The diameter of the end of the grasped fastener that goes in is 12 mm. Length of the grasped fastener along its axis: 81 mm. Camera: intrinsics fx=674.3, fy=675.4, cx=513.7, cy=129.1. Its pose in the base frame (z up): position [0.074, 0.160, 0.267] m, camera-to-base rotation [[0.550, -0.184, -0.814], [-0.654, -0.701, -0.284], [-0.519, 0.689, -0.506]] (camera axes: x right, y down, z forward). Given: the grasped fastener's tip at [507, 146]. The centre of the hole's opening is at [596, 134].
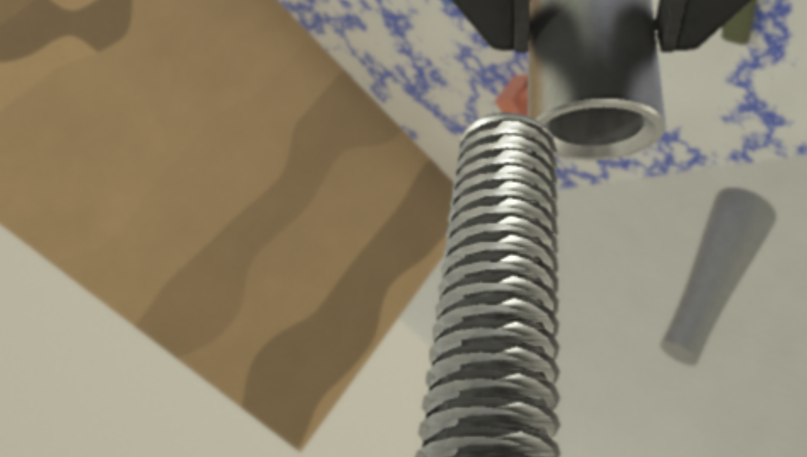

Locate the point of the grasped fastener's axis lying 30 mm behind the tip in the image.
[492, 385]
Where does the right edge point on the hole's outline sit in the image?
[645, 133]
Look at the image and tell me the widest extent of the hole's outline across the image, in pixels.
97 px
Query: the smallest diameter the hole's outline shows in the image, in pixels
42 px
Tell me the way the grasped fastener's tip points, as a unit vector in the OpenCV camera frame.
[0.04, -0.68, 0.73]
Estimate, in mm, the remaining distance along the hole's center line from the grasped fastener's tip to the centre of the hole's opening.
6.1 mm
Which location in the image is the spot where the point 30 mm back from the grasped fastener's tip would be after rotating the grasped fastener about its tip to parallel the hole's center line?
[506, 416]
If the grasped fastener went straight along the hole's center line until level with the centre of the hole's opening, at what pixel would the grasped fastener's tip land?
[508, 101]
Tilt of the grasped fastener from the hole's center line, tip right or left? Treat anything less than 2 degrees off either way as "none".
none
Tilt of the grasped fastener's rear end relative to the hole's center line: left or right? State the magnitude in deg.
left, 1 degree
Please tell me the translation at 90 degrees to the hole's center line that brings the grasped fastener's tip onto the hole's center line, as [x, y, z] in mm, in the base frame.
[-0.9, -13.1, -7.6]
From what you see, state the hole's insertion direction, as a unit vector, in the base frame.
[-0.20, 0.50, -0.84]
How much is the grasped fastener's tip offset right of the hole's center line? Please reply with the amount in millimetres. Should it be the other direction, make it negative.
-11.4
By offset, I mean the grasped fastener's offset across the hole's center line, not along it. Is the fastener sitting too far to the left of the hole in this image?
Yes
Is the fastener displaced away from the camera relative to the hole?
No
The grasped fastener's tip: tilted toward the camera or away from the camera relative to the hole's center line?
away
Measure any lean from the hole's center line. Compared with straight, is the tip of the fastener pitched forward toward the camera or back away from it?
The tip is pitched back away from the camera.
